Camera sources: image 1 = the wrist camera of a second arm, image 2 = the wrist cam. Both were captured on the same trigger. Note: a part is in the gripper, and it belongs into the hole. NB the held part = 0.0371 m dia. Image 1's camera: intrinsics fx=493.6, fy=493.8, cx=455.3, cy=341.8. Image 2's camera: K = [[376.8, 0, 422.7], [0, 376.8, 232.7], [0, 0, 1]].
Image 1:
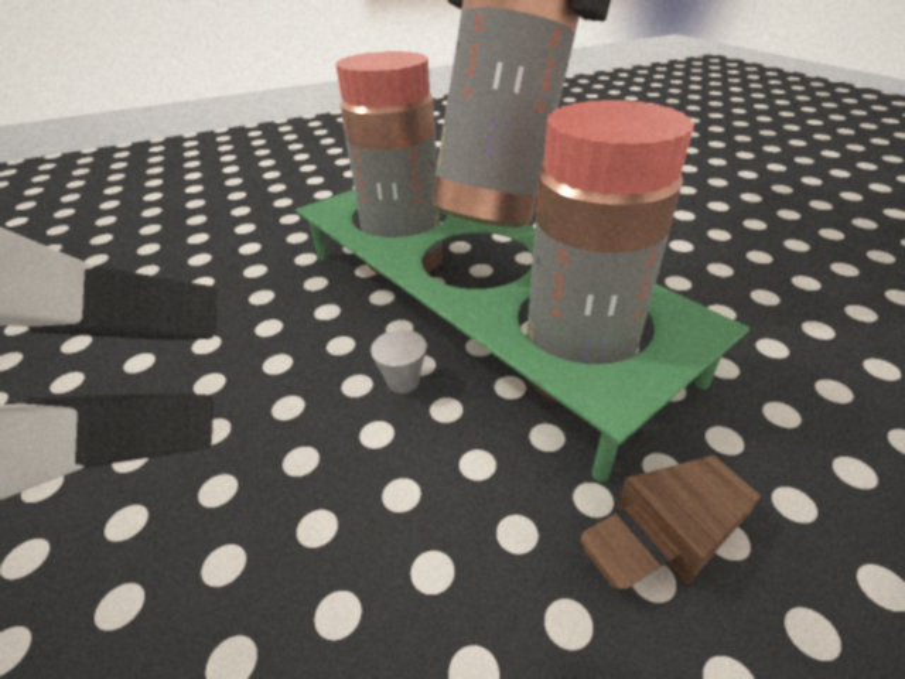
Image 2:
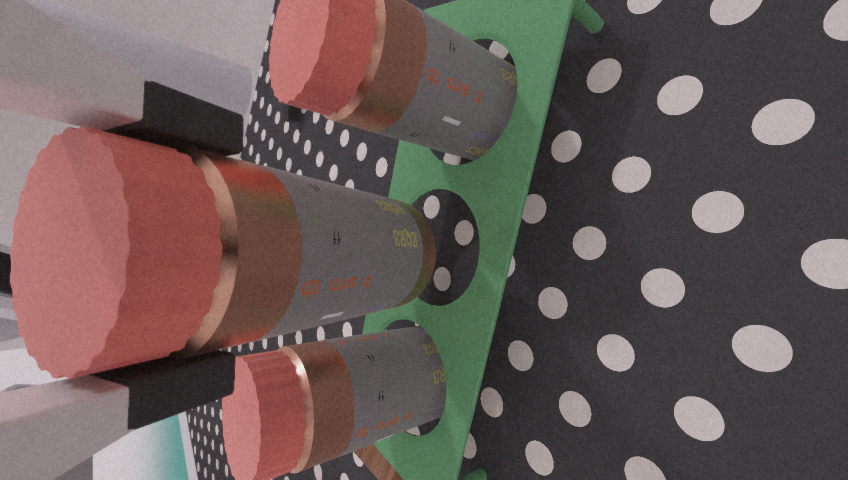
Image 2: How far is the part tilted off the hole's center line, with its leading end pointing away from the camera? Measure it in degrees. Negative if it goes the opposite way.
21
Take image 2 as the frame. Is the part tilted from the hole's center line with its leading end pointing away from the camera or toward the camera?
Away
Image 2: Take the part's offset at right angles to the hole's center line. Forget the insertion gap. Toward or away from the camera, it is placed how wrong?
Too far away from the camera
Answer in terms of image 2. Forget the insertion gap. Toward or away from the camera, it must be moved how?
Toward the camera
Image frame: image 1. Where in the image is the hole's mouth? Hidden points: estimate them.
(477, 256)
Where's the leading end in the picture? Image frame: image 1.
(480, 216)
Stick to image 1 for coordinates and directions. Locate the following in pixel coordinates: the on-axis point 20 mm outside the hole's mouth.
(476, 208)
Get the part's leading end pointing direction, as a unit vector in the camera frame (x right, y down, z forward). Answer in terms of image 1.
[-0.18, 0.90, 0.39]
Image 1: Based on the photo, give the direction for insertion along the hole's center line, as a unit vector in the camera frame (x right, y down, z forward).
[0.03, 0.76, 0.65]
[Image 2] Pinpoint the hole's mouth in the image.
(432, 246)
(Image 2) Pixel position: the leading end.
(390, 253)
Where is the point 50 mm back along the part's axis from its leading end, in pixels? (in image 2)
(276, 252)
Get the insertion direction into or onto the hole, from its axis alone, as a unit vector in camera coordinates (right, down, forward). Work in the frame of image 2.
[0.74, 0.05, 0.67]
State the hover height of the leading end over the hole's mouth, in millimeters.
19 mm
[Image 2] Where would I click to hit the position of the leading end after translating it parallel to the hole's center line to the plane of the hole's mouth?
(429, 254)
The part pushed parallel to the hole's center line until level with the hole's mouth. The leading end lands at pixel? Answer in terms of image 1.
(480, 259)
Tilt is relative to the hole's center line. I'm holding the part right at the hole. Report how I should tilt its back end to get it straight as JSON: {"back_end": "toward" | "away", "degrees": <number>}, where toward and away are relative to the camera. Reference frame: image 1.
{"back_end": "toward", "degrees": 18}
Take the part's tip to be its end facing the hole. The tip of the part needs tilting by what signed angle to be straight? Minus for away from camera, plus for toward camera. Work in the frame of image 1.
-18°
